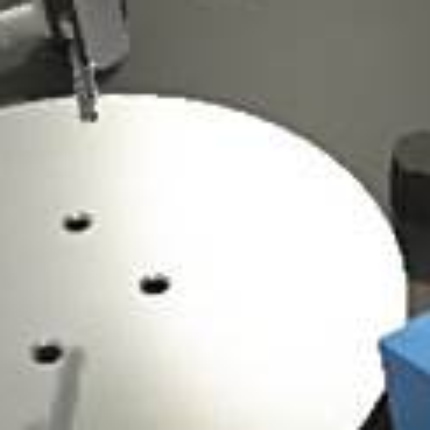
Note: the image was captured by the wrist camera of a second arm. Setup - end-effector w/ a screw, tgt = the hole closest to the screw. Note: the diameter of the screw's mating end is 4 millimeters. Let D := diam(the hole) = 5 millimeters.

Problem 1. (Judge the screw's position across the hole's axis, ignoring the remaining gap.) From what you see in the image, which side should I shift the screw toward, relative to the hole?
The left

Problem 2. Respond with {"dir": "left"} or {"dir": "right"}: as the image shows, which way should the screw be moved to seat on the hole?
{"dir": "left"}

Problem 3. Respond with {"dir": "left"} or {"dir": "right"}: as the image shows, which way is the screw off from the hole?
{"dir": "right"}
